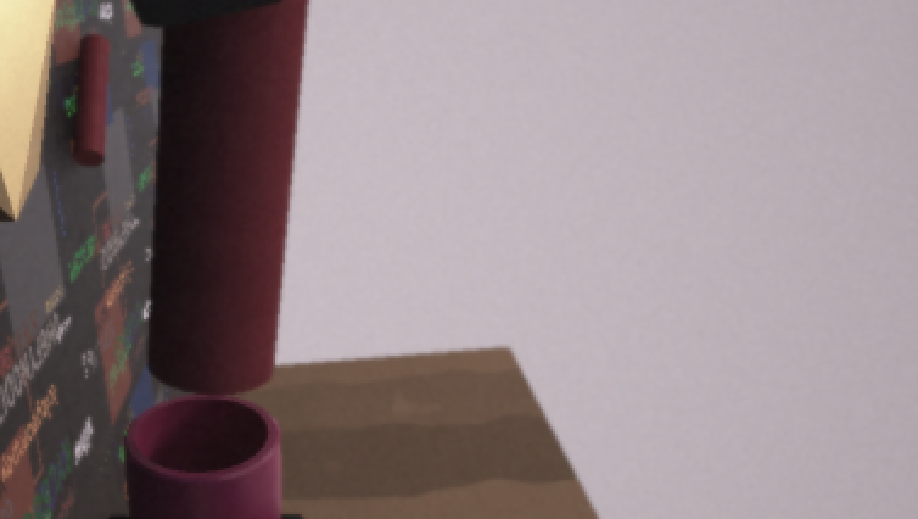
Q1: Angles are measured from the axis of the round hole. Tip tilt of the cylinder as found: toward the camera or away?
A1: As found, the tip is tilted 2° toward the camera.
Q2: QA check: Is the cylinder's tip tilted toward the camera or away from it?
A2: The tip is tilted 2° toward the camera.
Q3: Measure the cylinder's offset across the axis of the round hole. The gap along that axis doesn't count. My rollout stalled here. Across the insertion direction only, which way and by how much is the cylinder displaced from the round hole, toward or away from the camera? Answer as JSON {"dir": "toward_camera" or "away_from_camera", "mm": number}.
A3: {"dir": "toward_camera", "mm": 1.0}
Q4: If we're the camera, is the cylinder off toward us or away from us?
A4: toward us
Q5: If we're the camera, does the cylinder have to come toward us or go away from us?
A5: away from us
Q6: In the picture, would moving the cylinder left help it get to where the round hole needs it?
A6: Yes
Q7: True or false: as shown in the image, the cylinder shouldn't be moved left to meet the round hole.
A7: False
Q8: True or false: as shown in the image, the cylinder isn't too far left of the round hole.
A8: True
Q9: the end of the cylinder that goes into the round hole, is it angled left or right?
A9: left
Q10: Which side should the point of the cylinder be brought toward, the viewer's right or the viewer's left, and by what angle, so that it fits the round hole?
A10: The viewer's right, 5°
